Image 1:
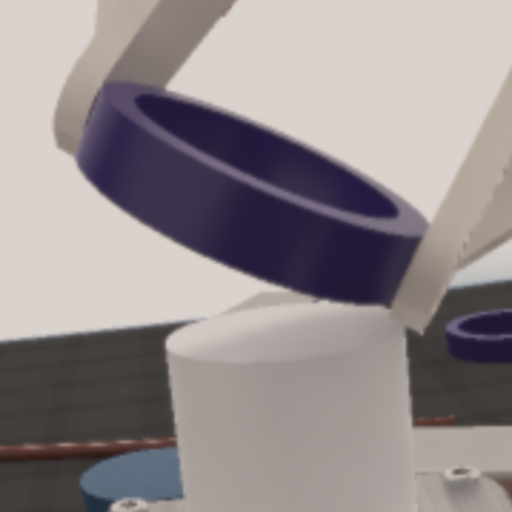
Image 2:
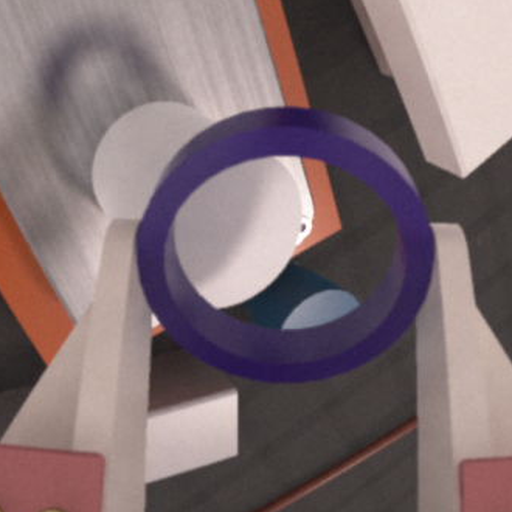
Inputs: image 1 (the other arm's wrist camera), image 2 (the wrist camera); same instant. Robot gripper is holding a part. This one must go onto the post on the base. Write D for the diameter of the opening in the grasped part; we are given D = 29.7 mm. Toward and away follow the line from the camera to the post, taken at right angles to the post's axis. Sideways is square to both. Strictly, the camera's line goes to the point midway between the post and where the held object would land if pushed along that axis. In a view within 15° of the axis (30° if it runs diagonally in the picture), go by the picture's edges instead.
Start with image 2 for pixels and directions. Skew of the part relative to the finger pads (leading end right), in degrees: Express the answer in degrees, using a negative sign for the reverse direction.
0
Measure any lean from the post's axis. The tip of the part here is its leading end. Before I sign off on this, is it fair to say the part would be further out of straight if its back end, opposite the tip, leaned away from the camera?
No
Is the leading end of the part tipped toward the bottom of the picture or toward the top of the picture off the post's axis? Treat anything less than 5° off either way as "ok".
Up
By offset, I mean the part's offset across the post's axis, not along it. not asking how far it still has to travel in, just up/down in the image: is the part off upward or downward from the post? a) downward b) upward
b
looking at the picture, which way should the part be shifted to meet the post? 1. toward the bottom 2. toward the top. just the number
1
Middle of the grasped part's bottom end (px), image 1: (238, 221)
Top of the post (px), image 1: (284, 330)
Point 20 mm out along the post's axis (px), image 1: (266, 145)
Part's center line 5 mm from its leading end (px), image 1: (257, 178)
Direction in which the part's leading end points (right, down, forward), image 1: [-0.39, 0.90, 0.19]
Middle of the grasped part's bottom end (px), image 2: (285, 239)
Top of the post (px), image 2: (227, 231)
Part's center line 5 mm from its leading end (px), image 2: (285, 258)
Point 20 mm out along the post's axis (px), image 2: (295, 292)
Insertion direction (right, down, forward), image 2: [-0.49, -0.38, 0.78]
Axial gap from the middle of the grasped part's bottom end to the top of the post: 12.6 mm
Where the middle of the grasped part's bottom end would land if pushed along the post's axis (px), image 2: (243, 205)
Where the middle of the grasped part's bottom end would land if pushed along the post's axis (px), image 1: (250, 339)
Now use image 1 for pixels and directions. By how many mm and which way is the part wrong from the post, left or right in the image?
3.7 mm left
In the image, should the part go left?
No
